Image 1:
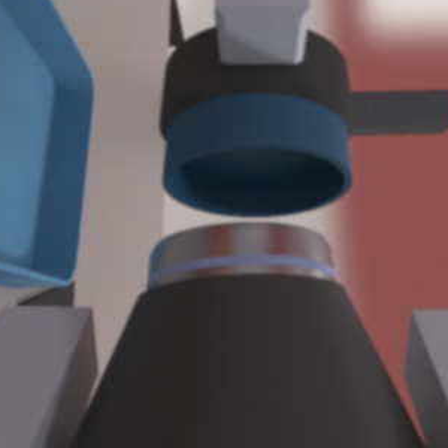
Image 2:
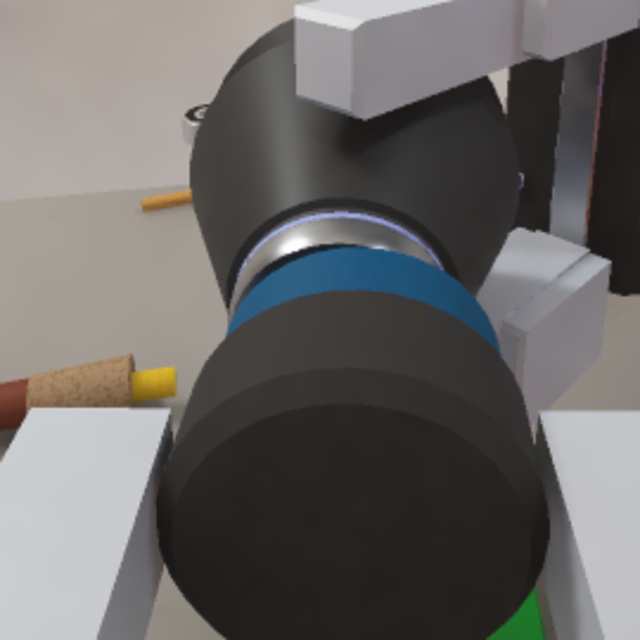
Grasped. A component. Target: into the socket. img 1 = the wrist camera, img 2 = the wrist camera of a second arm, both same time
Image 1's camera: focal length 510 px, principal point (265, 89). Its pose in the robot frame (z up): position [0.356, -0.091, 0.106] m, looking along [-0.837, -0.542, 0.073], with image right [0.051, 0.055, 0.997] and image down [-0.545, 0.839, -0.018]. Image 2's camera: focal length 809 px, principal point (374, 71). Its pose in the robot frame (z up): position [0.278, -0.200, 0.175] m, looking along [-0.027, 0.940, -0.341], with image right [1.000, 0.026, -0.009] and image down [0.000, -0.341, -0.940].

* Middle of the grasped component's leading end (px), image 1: (241, 248)
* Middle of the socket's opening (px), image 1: (257, 186)
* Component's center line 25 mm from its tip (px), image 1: (245, 430)
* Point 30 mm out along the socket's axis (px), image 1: (259, 390)
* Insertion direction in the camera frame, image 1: [-0.02, -0.84, 0.54]
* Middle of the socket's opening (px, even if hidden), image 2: (361, 371)
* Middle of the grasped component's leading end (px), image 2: (340, 338)
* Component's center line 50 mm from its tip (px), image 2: (356, 164)
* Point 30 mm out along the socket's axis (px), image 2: (369, 240)
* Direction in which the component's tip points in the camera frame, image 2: [-0.02, 0.34, -0.94]
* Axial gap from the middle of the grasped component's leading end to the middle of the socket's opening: 10 mm
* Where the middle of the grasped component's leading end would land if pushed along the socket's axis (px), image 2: (335, 390)
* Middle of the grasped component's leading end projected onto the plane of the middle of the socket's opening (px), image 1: (241, 193)

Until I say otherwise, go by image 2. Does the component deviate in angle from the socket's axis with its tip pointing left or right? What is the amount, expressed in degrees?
Right, 1°

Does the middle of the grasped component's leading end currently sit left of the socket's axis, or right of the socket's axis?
Left

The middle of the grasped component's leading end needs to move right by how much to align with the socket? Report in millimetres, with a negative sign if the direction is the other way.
3

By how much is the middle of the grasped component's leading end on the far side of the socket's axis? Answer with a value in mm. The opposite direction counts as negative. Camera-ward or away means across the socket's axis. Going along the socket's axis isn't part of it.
3

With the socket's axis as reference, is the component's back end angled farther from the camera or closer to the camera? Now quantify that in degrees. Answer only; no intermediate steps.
Closer, 2°
